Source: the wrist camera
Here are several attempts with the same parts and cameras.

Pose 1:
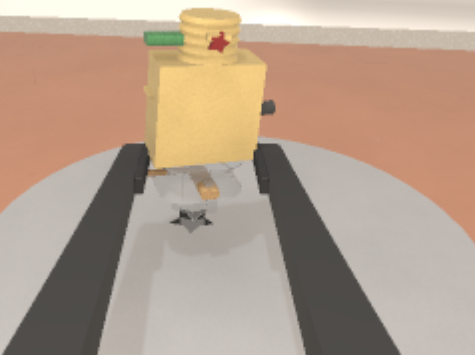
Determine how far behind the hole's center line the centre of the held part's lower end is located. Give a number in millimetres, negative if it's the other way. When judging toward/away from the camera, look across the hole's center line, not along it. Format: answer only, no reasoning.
-9.9

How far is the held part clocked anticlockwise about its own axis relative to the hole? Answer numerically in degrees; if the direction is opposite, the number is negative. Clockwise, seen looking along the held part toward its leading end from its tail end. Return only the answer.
1.8

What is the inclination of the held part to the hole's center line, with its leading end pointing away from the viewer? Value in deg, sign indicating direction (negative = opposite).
3.3
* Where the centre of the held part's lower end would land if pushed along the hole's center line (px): (194, 236)

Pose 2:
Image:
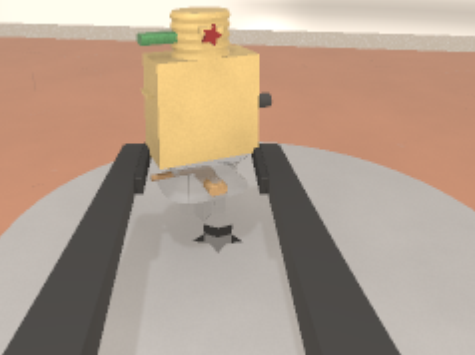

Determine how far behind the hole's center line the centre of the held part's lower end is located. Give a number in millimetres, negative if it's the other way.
4.1

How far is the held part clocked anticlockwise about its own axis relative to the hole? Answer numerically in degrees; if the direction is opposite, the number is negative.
5.0

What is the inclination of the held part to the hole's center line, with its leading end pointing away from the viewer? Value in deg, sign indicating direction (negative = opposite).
-0.8
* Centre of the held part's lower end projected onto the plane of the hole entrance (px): (202, 228)

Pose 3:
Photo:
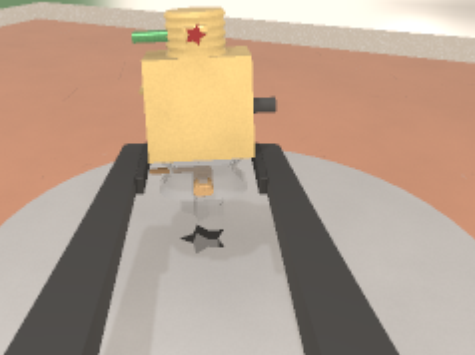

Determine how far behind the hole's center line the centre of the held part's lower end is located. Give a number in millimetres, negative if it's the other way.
-1.6

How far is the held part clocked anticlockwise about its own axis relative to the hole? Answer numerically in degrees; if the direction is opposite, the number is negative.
0.6

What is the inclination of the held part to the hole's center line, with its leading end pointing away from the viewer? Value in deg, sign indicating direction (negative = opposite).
-2.8
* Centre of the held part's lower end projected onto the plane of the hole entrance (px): (204, 241)

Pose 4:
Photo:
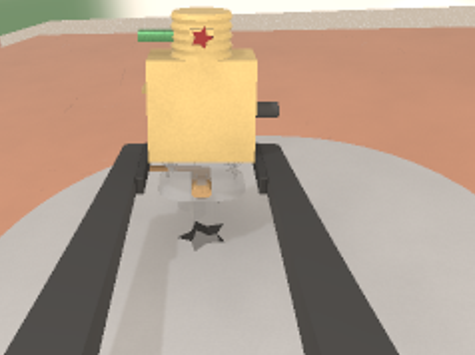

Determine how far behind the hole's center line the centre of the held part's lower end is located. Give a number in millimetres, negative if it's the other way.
6.2

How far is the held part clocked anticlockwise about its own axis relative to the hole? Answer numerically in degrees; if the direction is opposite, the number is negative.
0.0

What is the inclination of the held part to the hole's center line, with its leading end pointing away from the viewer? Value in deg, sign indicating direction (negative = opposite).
0.6
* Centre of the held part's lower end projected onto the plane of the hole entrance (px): (203, 223)

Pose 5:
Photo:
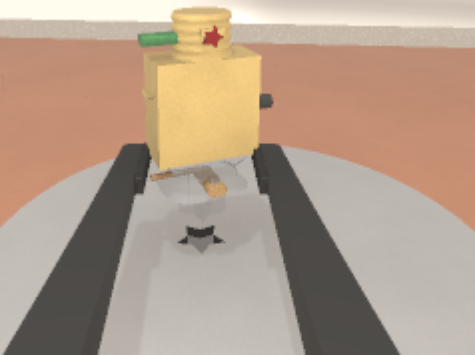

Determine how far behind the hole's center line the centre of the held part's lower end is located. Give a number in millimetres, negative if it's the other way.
0.0

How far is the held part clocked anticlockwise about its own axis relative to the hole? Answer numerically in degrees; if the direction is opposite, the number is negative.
0.0

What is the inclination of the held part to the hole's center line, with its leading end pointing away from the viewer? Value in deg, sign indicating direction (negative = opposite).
-0.1
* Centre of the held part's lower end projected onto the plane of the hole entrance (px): (201, 237)
